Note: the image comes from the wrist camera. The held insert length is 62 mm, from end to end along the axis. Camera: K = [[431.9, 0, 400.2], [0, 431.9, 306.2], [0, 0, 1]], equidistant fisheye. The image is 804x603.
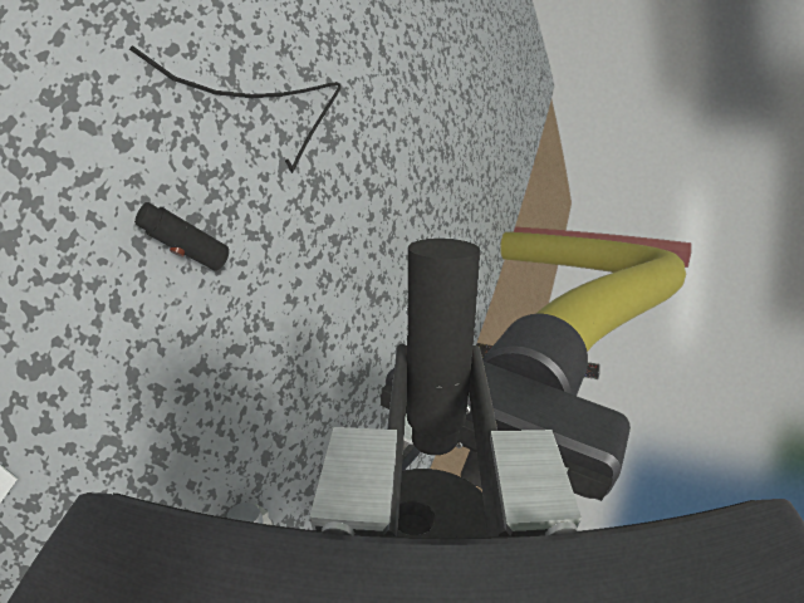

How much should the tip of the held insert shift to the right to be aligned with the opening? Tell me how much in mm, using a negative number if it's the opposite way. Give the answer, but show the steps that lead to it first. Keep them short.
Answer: Tip at (434, 440), opening at (413, 517)
Gap along the axis ≈ 45.3 mm
Pushed straight in, it lands at (420, 520)
Its miss has a component of 7.4 px to the right
Scale that way ≈ 2.6 px/mm
Offset = 7.4 / 2.6 = 2.8 mm
Answer: -2.8
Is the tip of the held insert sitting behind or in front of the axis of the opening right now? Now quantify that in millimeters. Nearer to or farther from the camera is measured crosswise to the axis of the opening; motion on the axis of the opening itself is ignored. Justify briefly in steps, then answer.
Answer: Tip at (434, 440), opening at (413, 517)
Gap along the axis ≈ 45.3 mm
Pushed straight in, it lands at (420, 520)
Its miss has a component of 2.2 px toward the viewer
Scale that way ≈ 2.05 px/mm
Offset = 2.2 / 2.05 = 1.1 mm
Answer: 1.1 mm in front
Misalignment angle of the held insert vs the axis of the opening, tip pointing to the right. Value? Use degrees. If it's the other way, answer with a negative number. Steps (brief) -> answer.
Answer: Tip at (434, 440)
50 mm back along its center line: (442, 292)
If it were straight, that would be at (457, 297)
The difference has a component of 15.6 px to the left
At about 3.94 px/mm, that's 15.6 / 3.94 = 4.0 mm
Its back end leans asin(4.0 / 50) = 5° that way, so its tip points to the right
Answer: 5
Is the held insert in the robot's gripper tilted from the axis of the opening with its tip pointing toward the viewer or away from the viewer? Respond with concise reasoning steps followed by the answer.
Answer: If it were straight, the held insert would be seen about 46° from end-on
It's seen about 48° from end-on
Its back end leans 48 - 46 = 2° away from the viewer, so its tip points toward the viewer
Answer: toward
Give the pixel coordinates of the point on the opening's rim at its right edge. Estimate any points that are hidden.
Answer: (434, 520)
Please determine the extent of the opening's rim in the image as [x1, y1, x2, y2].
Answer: [392, 501, 434, 534]
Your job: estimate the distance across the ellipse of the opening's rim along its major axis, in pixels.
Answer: 42
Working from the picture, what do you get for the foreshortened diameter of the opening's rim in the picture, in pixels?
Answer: 33
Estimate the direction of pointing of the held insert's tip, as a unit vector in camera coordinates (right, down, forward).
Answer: [0.00, 0.91, 0.41]
